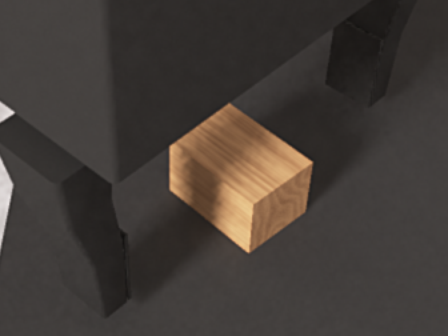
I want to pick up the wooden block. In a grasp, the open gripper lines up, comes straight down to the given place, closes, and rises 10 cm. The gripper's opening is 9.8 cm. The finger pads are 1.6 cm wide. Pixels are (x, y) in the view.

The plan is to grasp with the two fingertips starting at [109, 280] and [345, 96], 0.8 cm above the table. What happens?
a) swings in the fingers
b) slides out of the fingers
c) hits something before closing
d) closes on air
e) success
e
